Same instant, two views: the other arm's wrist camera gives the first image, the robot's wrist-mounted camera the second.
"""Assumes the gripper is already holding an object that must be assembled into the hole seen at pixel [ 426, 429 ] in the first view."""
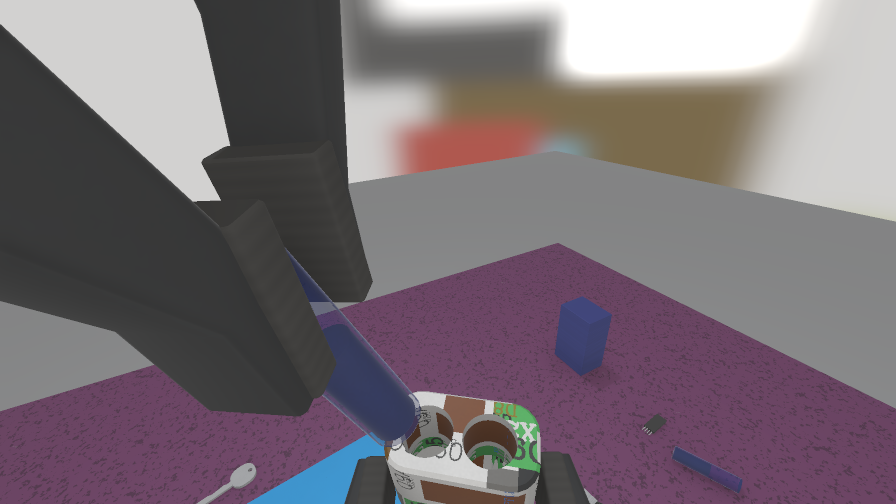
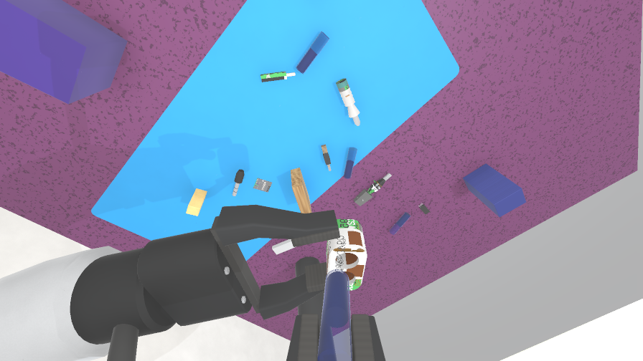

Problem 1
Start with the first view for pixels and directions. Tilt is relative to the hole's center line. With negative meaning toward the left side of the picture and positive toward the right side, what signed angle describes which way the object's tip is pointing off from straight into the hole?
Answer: +20.0°
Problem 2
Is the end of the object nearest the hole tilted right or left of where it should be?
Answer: right
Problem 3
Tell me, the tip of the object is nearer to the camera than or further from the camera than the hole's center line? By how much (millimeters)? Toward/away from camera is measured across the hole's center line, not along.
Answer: nearer, 4.9 mm
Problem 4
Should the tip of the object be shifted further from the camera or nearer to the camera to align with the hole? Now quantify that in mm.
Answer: further, 4.9 mm
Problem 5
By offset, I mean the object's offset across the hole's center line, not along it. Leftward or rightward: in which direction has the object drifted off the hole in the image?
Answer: Leftward
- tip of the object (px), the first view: (397, 420)
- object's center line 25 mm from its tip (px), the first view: (341, 363)
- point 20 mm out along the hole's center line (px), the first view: (419, 388)
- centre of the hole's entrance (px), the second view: (346, 261)
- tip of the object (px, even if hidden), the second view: (337, 278)
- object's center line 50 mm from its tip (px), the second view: (334, 352)
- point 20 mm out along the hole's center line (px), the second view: (349, 288)
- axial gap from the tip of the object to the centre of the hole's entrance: 16.9 mm
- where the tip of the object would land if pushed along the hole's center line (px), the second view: (336, 256)
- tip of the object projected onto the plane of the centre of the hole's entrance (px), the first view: (406, 453)
